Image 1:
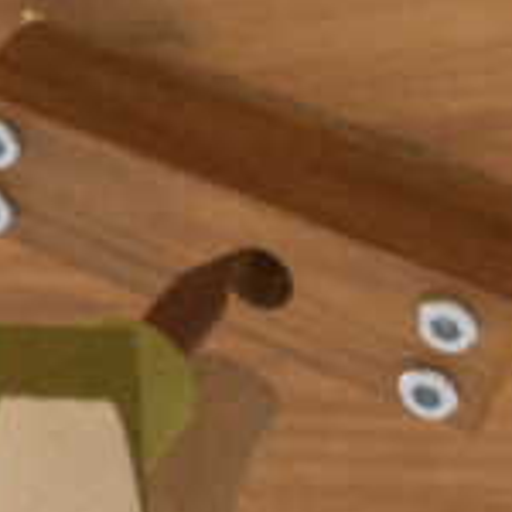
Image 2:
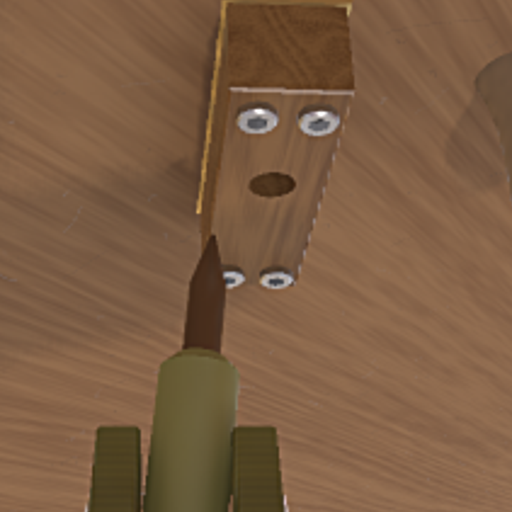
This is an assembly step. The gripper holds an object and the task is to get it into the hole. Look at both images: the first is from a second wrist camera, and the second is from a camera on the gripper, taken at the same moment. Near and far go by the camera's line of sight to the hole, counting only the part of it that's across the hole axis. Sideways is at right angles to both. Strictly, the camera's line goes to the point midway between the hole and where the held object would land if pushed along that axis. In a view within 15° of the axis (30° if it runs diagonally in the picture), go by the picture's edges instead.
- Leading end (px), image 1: [233, 255]
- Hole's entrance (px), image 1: [258, 278]
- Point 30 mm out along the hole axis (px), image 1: [131, 464]
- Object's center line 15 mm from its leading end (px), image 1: [169, 333]
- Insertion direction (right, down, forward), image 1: [0.47, -0.43, 0.77]
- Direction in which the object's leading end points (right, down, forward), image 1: [0.46, -0.34, 0.82]
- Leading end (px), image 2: [212, 235]
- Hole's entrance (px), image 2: [272, 185]
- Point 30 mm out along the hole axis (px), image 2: [280, 359]
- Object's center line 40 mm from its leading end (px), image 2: [187, 491]
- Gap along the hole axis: 9 mm
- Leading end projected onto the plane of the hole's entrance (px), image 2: [212, 184]
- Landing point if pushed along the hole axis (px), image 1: [270, 203]

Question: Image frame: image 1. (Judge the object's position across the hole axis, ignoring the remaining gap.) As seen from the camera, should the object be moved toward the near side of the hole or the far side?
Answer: far

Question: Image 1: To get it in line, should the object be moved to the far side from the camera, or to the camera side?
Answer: To the far side from the camera, 9 mm.

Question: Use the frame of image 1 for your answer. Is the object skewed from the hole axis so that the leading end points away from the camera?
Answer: Yes
